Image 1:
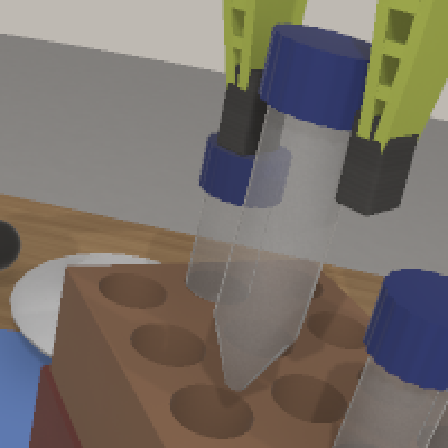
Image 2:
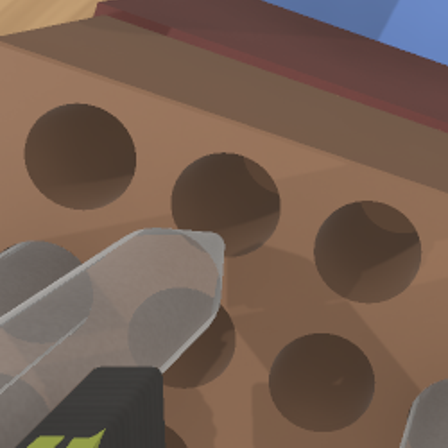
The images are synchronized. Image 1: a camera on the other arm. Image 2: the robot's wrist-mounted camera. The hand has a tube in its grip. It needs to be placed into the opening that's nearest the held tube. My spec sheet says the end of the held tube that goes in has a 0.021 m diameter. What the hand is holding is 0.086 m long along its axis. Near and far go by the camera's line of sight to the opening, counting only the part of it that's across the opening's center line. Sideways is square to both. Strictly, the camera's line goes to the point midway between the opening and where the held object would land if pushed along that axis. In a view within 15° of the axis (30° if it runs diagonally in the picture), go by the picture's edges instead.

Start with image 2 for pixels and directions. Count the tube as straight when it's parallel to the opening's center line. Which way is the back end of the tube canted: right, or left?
It's canted left.
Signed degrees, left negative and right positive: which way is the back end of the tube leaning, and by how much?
-3°
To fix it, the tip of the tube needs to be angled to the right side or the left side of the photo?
It needs to be angled to the left side.
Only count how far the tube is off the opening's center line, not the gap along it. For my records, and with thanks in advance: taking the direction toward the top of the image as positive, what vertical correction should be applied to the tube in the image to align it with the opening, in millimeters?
+5.7 mm
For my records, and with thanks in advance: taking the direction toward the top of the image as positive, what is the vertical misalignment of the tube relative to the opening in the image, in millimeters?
-5.7 mm
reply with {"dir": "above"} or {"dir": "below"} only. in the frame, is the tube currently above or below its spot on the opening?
{"dir": "below"}
